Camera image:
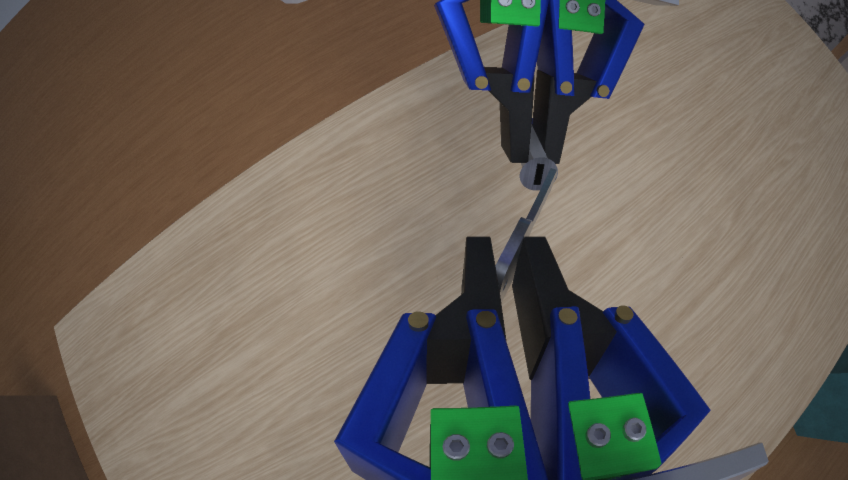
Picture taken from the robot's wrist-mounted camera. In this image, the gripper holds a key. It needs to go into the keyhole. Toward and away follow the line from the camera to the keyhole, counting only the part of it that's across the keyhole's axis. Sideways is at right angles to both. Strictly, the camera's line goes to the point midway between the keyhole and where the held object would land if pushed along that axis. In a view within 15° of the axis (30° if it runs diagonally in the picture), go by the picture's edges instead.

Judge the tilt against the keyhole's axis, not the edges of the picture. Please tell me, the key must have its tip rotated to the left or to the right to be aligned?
To the left.
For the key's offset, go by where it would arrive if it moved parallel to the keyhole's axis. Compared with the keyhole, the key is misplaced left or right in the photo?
Right
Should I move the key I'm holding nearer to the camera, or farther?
I should move it farther.
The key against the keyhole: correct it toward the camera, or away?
away
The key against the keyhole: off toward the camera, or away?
toward the camera
